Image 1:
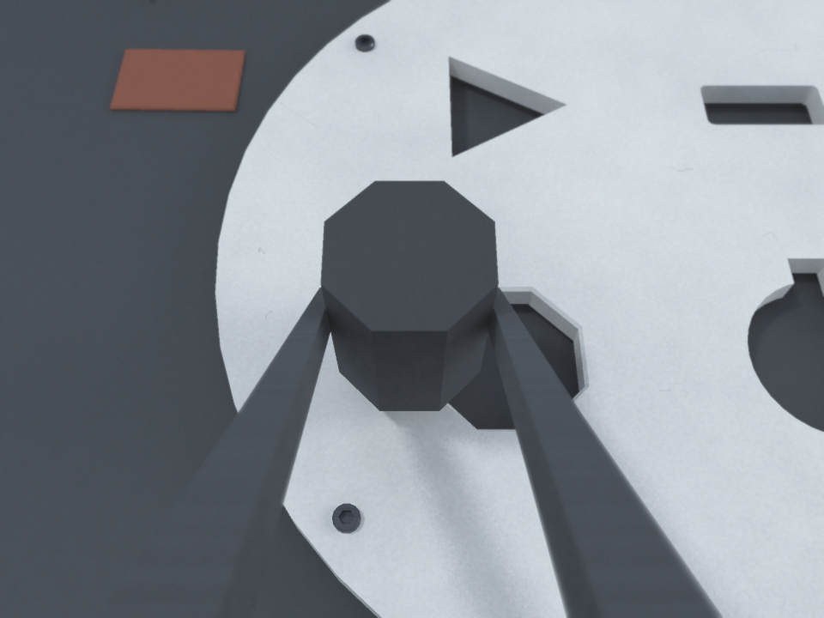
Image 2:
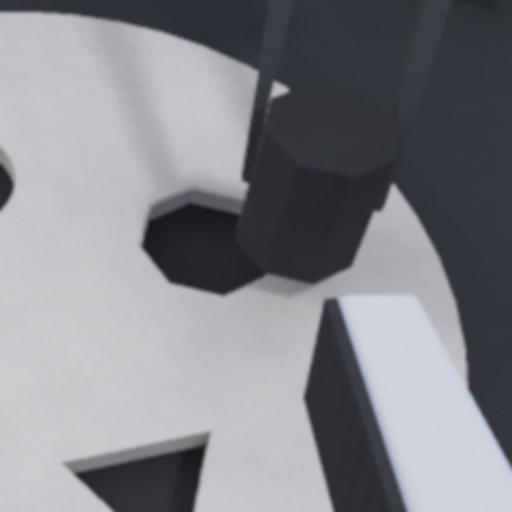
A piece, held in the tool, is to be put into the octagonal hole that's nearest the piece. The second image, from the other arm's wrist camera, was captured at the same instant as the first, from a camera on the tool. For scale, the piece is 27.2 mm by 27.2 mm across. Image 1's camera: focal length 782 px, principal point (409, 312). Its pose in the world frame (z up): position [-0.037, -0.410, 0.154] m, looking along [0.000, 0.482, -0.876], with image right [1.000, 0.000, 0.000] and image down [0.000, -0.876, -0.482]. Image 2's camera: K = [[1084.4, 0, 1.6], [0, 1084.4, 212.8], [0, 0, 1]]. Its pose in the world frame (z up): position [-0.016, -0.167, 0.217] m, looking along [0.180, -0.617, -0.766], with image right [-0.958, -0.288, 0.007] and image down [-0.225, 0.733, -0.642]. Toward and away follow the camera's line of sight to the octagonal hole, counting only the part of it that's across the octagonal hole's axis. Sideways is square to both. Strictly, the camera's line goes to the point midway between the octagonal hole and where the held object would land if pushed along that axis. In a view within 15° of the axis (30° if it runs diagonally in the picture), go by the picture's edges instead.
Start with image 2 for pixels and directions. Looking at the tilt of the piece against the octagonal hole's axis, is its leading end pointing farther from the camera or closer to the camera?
closer
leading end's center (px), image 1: (409, 345)
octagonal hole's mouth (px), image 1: (505, 355)
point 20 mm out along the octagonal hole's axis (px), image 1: (517, 308)
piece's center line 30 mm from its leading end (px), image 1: (409, 269)
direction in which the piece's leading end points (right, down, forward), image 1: [0.00, 0.45, 0.89]
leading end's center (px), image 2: (295, 236)
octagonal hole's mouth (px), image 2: (208, 238)
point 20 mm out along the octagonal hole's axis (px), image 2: (221, 184)
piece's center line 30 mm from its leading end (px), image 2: (325, 145)
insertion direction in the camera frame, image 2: [-0.01, 0.64, 0.77]
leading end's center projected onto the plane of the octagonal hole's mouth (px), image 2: (289, 254)
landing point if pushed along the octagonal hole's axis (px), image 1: (409, 360)
